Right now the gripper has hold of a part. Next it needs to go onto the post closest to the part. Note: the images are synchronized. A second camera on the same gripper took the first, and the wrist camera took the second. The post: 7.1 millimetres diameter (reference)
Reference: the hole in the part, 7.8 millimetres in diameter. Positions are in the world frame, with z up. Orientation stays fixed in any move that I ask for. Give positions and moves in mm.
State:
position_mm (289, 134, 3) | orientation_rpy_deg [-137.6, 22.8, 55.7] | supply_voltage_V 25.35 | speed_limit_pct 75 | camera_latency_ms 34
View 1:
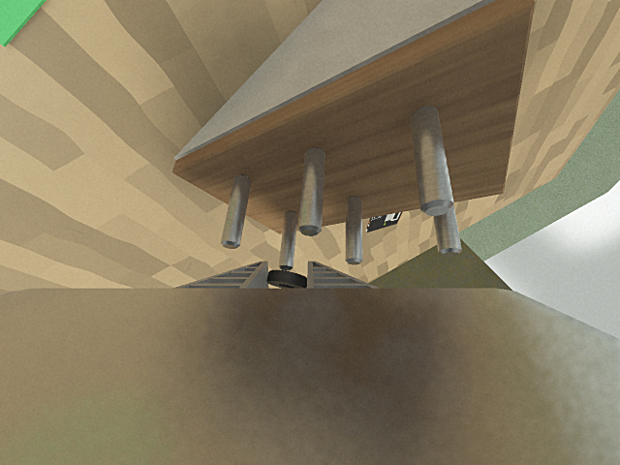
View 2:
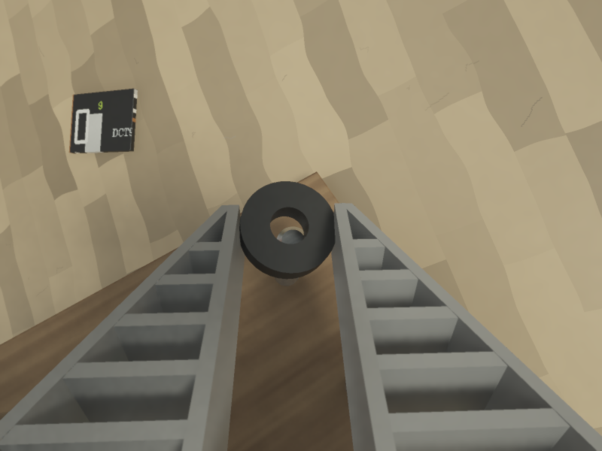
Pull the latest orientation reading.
[-137.6, 22.8, 55.7]
